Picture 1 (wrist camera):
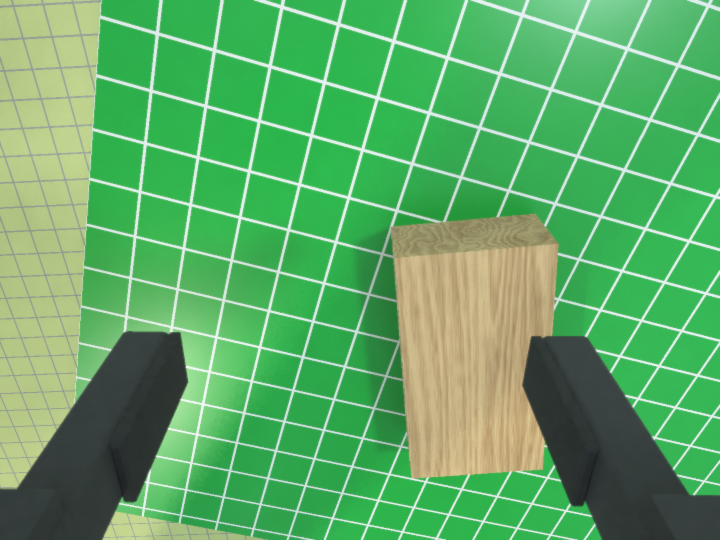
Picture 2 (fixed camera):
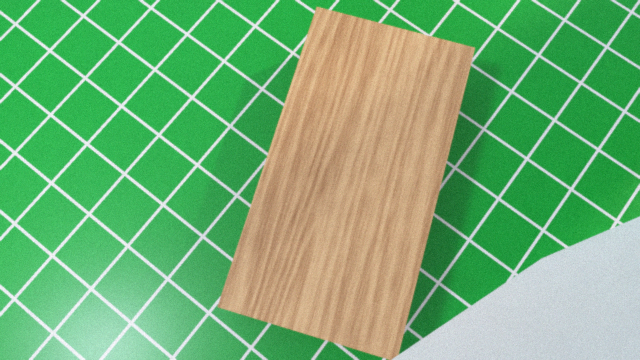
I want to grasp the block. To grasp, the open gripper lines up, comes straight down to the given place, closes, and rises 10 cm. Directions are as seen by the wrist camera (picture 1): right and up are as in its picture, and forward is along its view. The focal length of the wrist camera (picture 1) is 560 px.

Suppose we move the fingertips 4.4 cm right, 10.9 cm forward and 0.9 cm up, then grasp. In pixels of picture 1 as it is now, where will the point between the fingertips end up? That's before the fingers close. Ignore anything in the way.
[470, 291]

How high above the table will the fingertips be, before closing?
1.5 cm

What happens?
It's held firmly, and lifts cleanly.

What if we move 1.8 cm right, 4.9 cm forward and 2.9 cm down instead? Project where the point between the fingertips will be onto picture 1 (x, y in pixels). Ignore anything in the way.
[420, 432]

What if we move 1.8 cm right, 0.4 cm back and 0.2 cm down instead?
[448, 370]
